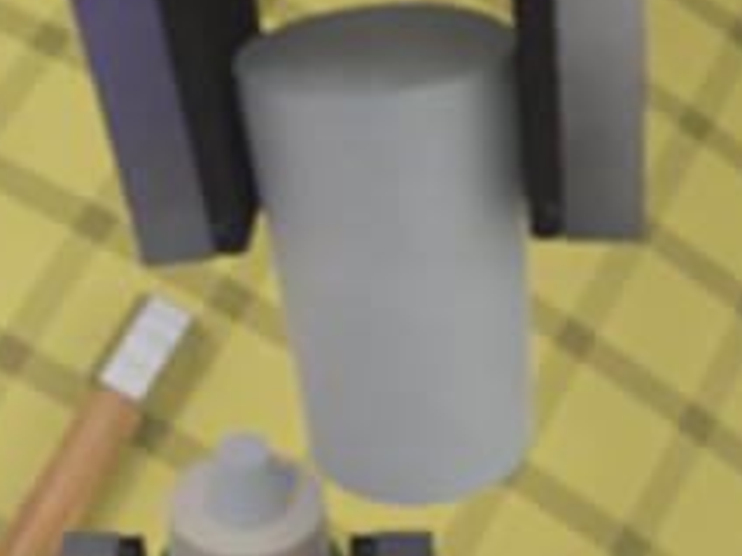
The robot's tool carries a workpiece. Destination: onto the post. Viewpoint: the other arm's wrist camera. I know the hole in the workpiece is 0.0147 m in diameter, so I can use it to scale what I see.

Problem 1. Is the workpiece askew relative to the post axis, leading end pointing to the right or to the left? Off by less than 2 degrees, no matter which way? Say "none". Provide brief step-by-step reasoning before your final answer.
Leading end at (420, 433)
30 mm back along its center line: (375, 52)
If it were straight, that would be at (450, 53)
The difference has a component of 74.6 px to the left
At about 17.07 px/mm, that's 74.6 / 17.07 = 4.4 mm
Its tail end leans asin(4.4 / 30) = 8° that way, so its leading end points to the right
Answer: Right

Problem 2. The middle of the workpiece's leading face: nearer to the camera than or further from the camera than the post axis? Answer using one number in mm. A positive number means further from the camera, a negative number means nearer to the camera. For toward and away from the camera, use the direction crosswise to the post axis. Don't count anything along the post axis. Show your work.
Leading end at (420, 433), post at (243, 450)
Gap along the axis ≈ 2.9 mm
Pushed straight on, it lands at (417, 463)
Its miss has a component of 9.4 px nearer to the camera
Scale that way ≈ 8.53 px/mm
Offset = 9.4 / 8.53 = 1.1 mm
Answer: -1.1

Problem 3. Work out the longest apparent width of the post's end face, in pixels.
55

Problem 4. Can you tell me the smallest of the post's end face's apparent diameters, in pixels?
35

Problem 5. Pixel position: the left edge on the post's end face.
(216, 449)

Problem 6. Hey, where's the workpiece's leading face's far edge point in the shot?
(416, 368)

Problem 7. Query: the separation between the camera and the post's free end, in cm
8.9 cm
